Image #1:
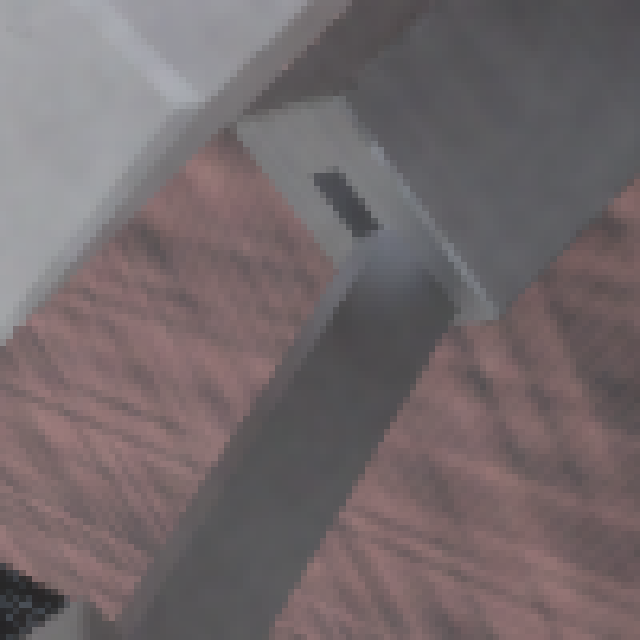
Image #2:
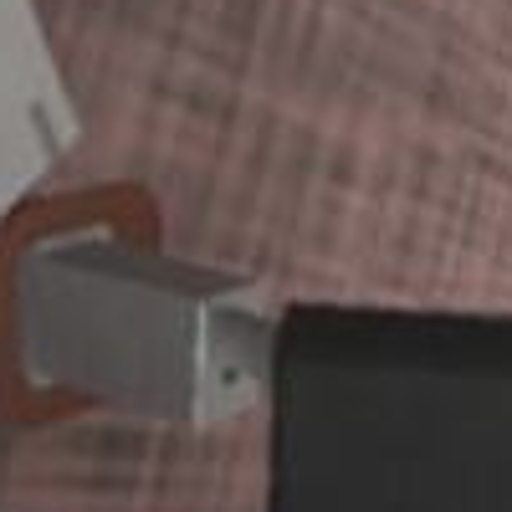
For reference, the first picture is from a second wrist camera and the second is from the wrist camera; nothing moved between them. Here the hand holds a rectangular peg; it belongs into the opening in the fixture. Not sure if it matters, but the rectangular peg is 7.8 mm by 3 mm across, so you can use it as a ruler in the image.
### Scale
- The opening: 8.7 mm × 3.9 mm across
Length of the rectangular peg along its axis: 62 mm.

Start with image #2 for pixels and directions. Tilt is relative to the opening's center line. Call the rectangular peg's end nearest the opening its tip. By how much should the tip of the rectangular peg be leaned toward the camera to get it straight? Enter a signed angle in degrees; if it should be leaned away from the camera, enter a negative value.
20°
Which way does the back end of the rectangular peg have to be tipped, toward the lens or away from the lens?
Away from the lens
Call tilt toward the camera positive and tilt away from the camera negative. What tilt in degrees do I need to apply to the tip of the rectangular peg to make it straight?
+20°
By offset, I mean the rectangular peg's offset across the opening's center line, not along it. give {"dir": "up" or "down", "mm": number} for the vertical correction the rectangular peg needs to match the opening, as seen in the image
{"dir": "down", "mm": 2.7}
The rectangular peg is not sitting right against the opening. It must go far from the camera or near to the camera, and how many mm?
Far from the camera, by 4.2 mm.
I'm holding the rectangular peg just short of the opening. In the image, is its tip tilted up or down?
Up
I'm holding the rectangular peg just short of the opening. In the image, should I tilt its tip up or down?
Down
